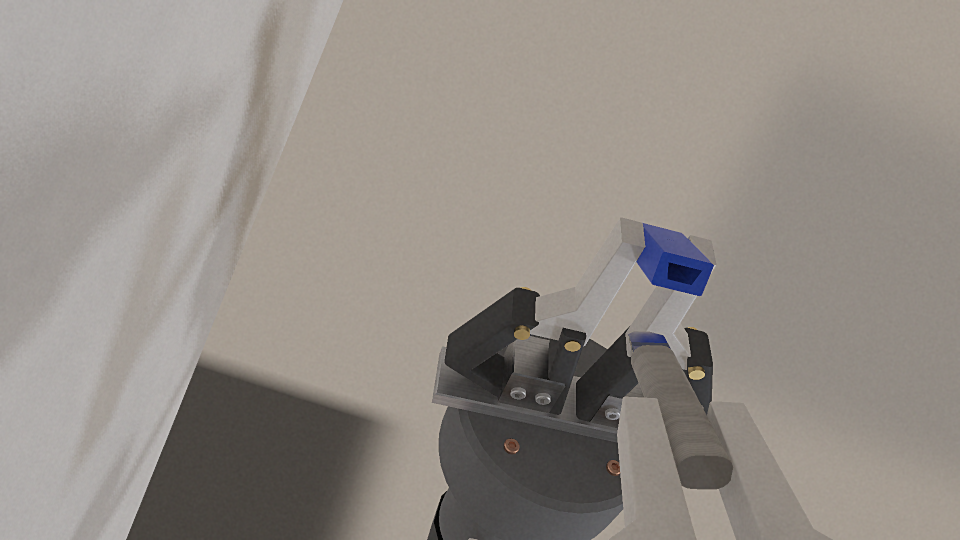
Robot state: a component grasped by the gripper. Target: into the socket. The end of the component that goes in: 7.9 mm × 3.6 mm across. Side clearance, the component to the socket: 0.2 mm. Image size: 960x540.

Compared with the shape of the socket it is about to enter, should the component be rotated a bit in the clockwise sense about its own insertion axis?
Yes
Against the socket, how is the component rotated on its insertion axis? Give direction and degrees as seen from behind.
Anticlockwise 13°
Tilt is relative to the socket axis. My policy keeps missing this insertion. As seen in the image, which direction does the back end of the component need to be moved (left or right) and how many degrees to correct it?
Right, 2 degrees
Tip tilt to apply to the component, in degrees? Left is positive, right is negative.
+2°
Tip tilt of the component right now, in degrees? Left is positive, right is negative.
-2°
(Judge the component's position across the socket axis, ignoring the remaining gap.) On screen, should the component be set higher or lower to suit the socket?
higher
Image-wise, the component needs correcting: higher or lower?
Higher
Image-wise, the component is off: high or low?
Low
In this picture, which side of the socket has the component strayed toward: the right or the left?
It has strayed toward the left.
